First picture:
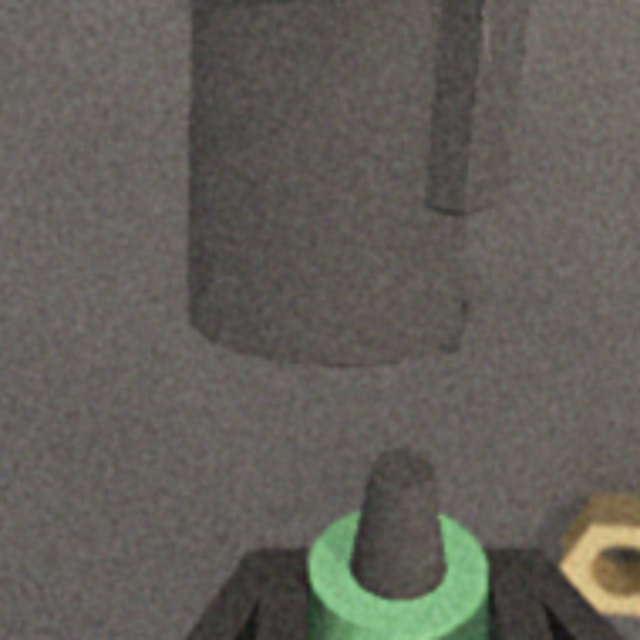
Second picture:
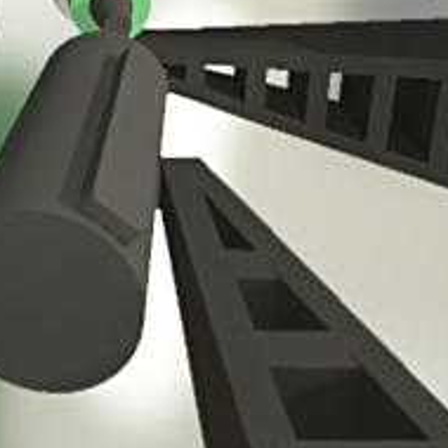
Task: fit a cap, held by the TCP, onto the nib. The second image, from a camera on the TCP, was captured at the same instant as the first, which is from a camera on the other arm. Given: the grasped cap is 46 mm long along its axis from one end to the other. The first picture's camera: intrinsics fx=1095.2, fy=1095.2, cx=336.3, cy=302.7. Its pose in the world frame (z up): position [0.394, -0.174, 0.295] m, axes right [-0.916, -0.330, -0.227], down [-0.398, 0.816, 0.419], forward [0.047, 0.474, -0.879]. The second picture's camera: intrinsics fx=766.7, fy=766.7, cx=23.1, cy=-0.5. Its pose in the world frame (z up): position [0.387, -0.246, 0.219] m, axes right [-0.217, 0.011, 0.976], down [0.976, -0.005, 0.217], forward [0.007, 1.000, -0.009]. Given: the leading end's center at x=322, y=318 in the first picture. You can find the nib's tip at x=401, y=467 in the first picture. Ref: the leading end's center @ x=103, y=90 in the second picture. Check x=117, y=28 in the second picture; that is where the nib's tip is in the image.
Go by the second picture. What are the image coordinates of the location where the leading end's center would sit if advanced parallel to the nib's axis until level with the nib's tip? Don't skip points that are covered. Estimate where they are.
x=96, y=60

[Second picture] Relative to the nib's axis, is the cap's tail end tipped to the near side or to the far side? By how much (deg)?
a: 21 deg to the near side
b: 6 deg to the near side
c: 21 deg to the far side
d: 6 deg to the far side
b

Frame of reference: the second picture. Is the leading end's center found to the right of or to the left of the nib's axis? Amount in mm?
left, 4.2 mm

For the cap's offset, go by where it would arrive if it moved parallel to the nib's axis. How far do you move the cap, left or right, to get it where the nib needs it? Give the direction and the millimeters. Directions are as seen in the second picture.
4.2 mm right

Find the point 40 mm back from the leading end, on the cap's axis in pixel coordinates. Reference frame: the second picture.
x=52, y=259

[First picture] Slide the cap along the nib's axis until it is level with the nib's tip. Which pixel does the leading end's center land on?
x=324, y=441

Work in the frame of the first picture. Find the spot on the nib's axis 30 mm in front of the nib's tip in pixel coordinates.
x=415, y=39

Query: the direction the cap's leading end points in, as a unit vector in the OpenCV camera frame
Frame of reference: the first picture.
[-0.06, 0.95, 0.31]

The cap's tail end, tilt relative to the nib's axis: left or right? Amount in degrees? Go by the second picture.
left, 11 deg

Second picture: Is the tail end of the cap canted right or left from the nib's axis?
left

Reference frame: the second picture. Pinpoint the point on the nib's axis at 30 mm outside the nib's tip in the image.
x=147, y=125

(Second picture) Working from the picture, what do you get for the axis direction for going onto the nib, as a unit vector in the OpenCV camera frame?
[0.00, -0.34, 0.94]

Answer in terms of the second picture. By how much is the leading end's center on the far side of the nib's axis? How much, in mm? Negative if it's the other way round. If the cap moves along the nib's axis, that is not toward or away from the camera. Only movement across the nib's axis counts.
+4.5

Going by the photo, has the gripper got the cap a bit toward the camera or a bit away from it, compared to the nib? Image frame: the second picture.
A bit away from the camera, 4.5 mm.

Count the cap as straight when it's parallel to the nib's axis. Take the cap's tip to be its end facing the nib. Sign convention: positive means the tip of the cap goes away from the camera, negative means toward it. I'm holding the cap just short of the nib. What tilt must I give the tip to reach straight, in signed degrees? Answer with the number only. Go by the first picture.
12

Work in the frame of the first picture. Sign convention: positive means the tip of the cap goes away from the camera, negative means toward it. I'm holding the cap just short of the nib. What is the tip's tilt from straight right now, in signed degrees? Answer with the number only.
-12
